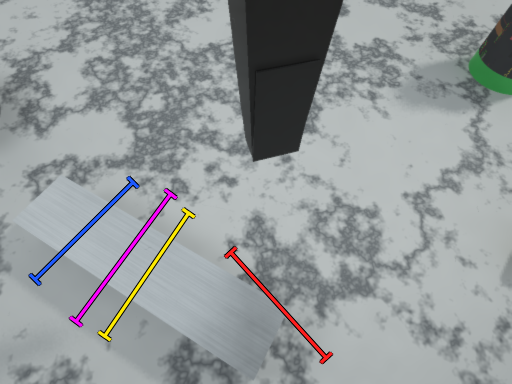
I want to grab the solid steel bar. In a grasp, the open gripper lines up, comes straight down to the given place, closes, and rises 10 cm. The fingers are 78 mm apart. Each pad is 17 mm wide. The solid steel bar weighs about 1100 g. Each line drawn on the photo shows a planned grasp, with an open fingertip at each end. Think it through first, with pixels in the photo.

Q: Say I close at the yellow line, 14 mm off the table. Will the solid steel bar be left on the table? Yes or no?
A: Open fingertips: (104, 336) and (188, 213)
Way in: clear.
The fingers overlap it by 13 mm from their tips.
Width at the pads: 36 mm
Once gripped, the pads press on it head-on.
Weight: about 1100 g
Center of mass: (149, 268), 1 mm horizontally from the middle of where it's gripped
The pads can hold that.
Answer: No
